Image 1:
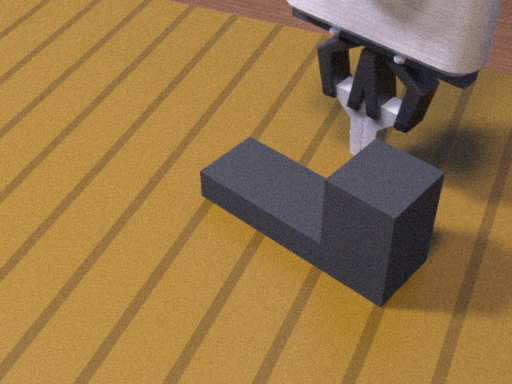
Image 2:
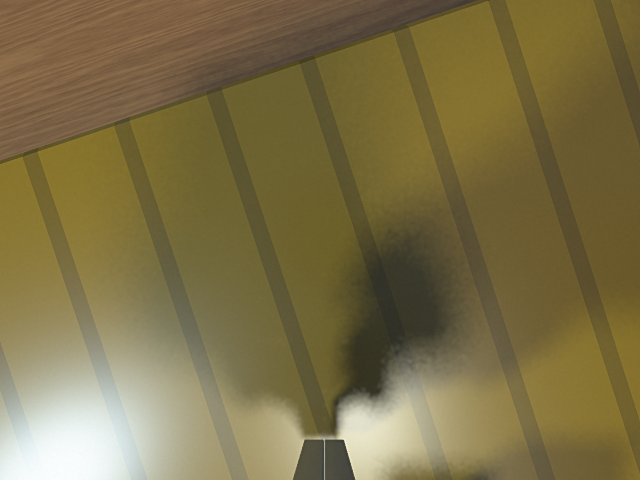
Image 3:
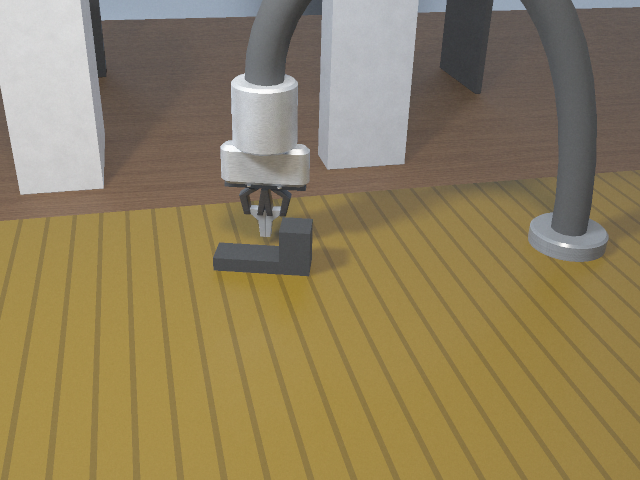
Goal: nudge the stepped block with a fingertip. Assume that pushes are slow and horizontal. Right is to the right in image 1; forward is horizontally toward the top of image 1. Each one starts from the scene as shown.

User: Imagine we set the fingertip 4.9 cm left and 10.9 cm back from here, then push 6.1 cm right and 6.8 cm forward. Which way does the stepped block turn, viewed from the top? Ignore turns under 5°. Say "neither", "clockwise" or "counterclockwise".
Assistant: counterclockwise

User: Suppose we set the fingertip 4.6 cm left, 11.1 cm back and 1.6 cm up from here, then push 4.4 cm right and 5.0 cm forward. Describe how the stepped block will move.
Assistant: It slides, and turns counterclockwise by about 20° (seen from above).
